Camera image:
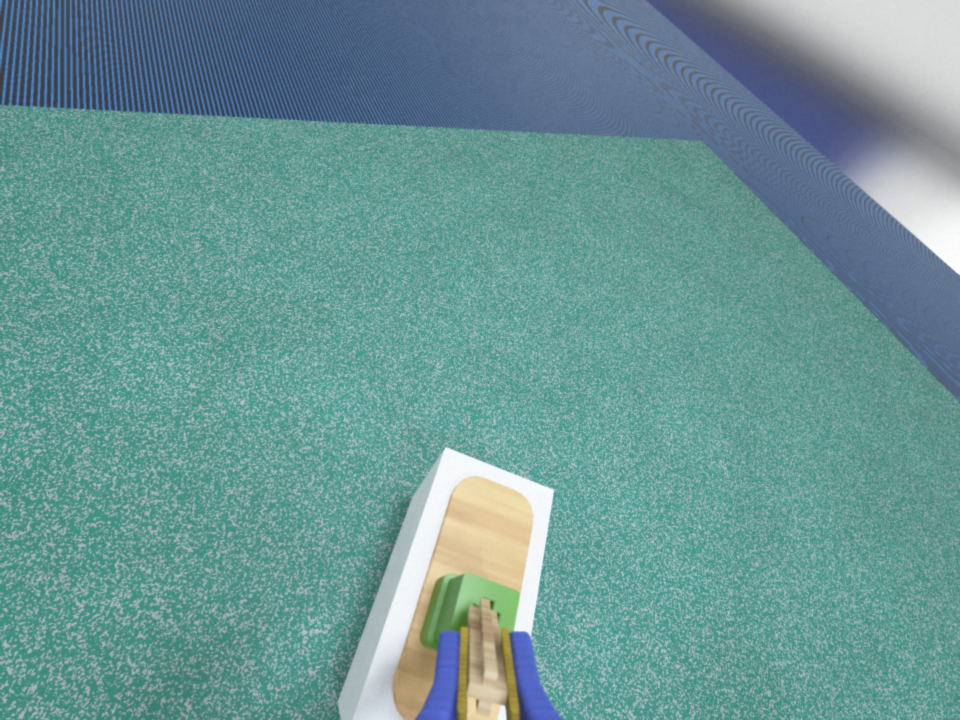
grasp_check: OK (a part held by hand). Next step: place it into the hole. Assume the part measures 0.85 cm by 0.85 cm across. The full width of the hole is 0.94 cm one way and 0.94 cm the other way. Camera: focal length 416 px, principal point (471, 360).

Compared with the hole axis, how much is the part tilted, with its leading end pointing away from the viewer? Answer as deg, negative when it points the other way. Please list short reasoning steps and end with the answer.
Leading end at (482, 612)
30 mm back along its center line: (485, 664)
If it were straight, that would be at (518, 609)
The difference has a component of 33.4 px toward the viewer
At about 3.76 px/mm, that's 33.4 / 3.76 = 8.9 mm
Its back end leans asin(8.9 / 30) = 17° that way, so its leading end points away from the viewer
Answer: 17

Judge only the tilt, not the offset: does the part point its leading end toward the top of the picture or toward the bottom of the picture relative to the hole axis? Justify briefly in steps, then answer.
Leading end at (482, 612)
30 mm back along its center line: (485, 664)
If it were straight, that would be at (518, 609)
The difference has a component of 51.8 px toward the bottom of the picture
At about 4.8 px/mm, that's 51.8 / 4.8 = 10.8 mm
Its back end leans asin(10.8 / 30) = 21° that way, so its leading end points toward the top of the picture
Answer: Up

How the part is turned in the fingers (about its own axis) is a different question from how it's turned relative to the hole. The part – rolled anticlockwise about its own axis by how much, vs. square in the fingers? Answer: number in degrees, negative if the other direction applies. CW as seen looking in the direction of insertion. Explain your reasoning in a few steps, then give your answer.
Across its leading end, its midline runs from (469, 609) to (495, 616)
Square in the fingers, that would run from (468, 612) to (495, 612)
So it's rolled about 13° clockwise
Answer: -13

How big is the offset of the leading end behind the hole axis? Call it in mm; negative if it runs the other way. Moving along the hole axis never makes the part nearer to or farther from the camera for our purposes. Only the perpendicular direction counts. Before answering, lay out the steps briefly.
Leading end at (482, 612), hole at (485, 615)
Gap along the axis ≈ 8.5 mm
Pushed straight in, it lands at (474, 613)
Its miss has a component of 11.0 px toward the viewer
Scale that way ≈ 2.87 px/mm
Offset = 11.0 / 2.87 = 3.8 mm
Answer: -3.8

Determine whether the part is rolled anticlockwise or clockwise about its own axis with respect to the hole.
Anticlockwise

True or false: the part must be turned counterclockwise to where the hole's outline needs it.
False
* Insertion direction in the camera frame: [-0.29, 0.52, 0.80]
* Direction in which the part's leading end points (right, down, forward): [0.00, 0.18, 0.98]
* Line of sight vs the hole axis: 18 degrees
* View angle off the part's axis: 21 degrees
